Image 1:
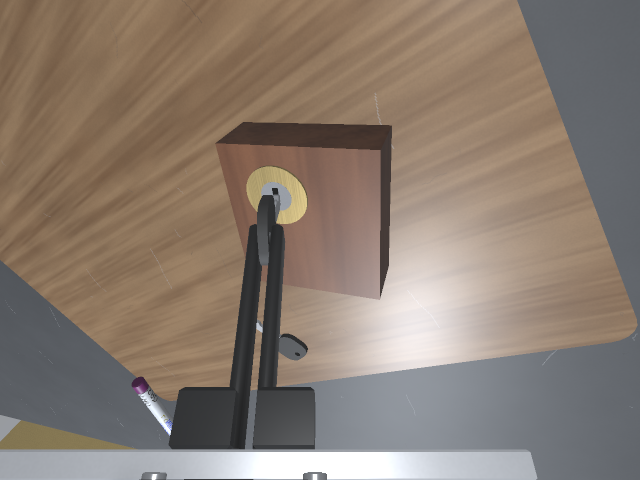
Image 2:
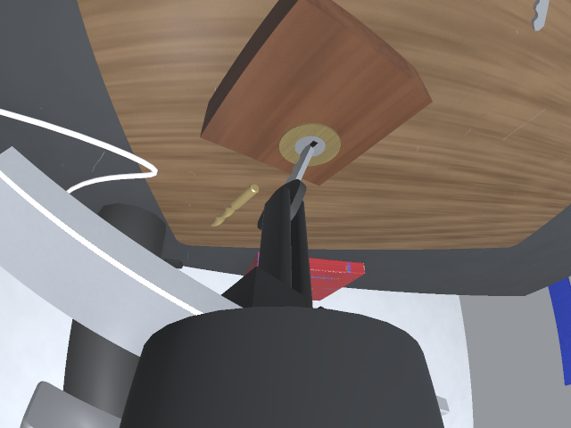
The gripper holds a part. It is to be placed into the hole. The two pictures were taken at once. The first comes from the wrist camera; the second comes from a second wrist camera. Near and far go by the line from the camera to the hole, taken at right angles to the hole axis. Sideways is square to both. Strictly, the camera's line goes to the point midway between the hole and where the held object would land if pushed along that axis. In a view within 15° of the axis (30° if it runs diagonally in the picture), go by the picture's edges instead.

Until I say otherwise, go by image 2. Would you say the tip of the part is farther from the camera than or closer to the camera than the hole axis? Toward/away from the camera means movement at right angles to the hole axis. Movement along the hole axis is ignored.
closer
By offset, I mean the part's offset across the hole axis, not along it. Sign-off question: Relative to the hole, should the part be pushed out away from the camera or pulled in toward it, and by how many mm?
Out away from the camera, 1 mm
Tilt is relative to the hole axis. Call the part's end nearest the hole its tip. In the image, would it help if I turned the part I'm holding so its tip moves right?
No
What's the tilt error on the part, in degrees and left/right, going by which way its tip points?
21.5° right
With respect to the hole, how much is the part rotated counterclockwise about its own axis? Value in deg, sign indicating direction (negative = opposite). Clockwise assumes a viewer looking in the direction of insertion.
-3.3
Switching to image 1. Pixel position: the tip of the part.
(277, 198)
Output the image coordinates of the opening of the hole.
(276, 196)
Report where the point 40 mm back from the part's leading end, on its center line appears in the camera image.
(265, 237)
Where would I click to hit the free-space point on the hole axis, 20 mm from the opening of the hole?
(256, 222)
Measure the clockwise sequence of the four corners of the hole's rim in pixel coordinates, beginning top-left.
(271, 187), (277, 188), (280, 205), (274, 204)
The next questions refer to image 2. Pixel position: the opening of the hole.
(310, 146)
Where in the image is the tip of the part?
(309, 146)
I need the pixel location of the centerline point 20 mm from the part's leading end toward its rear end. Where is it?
(293, 179)
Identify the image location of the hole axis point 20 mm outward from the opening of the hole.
(312, 182)
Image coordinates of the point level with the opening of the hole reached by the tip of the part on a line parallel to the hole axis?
(309, 145)
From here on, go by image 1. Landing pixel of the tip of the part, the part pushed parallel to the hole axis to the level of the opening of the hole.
(278, 197)
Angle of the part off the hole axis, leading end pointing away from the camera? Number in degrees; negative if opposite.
20.9
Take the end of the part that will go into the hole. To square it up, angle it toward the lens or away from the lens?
Toward the lens
